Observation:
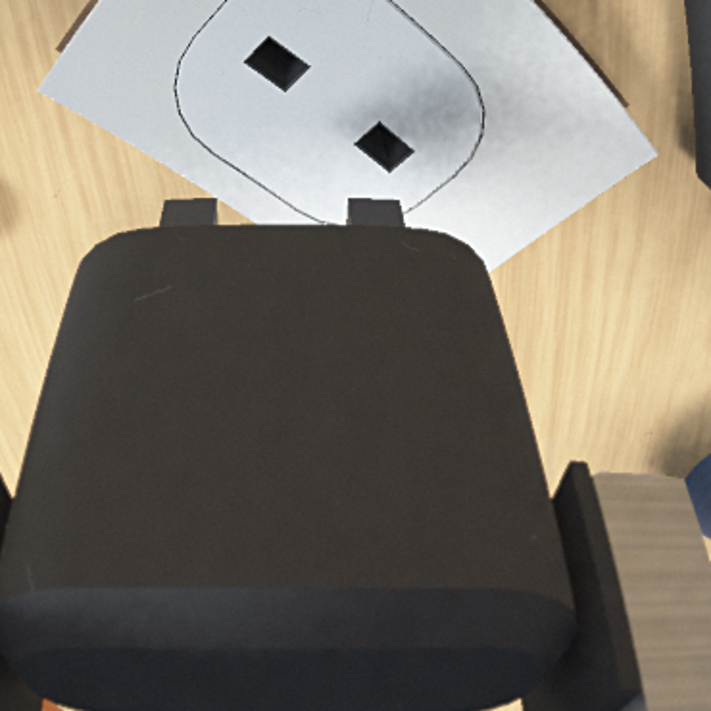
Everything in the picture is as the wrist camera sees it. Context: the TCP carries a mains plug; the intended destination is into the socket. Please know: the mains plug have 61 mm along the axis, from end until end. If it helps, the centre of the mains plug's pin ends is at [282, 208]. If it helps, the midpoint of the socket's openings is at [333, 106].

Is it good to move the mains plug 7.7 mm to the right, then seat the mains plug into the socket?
No. Roll the mains plug 40.3° clockwise, as seen from its back end. Then make that move, and slide it straight in.
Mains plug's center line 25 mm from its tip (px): [282, 342]
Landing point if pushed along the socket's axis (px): [282, 110]
